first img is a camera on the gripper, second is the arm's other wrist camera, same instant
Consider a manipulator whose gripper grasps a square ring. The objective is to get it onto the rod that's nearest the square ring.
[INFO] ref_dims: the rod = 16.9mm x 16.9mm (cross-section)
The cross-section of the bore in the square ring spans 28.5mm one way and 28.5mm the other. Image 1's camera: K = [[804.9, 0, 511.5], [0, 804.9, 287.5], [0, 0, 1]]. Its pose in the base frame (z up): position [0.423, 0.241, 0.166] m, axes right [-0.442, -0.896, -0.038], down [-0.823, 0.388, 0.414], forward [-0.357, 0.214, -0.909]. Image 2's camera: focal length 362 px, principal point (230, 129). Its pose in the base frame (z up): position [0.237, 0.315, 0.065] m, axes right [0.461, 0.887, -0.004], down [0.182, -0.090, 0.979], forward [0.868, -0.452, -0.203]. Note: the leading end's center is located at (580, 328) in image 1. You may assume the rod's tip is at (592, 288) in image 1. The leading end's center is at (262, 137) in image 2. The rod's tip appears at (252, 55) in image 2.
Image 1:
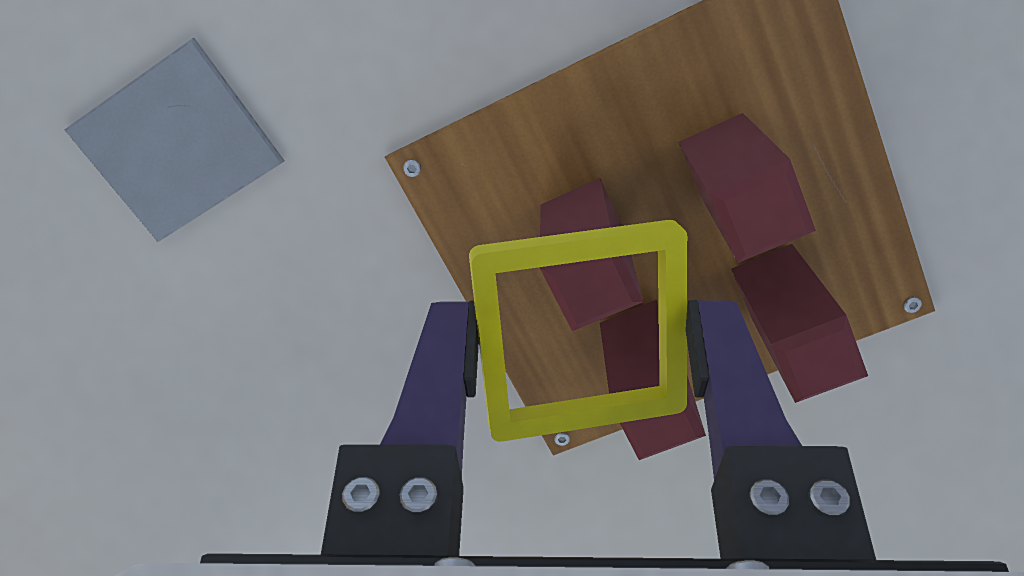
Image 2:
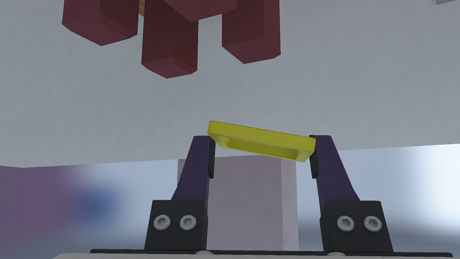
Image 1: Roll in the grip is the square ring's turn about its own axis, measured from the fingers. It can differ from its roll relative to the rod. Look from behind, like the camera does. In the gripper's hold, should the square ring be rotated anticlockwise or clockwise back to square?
It should be rotated clockwise by 4 degrees.
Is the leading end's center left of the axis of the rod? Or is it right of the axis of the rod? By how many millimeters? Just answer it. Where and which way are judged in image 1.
left, 3 mm
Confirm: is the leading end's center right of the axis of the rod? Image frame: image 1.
no
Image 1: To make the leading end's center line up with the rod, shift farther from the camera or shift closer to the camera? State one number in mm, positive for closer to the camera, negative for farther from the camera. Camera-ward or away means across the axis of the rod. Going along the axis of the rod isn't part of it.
-7
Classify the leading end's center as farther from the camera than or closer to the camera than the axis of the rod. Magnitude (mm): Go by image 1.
closer, 7 mm
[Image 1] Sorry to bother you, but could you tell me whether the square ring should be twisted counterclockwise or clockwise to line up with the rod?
Counterclockwise
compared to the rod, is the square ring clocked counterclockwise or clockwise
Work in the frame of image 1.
clockwise
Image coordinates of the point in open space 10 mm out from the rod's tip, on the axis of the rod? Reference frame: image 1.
(594, 309)
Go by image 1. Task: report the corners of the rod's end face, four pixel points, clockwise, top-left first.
(551, 275), (608, 251), (632, 301), (577, 324)
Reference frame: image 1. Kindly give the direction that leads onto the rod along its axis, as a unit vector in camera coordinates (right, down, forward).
[0.04, -0.41, 0.91]
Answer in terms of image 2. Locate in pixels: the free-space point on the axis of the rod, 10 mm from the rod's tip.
(252, 80)
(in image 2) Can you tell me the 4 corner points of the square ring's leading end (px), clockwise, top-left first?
(208, 119), (316, 138), (305, 152), (222, 137)
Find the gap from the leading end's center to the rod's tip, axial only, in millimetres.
31 mm
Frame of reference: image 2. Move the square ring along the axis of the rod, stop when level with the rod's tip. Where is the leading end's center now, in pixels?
(261, 61)
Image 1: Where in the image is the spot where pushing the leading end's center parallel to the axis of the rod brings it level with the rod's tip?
(574, 261)
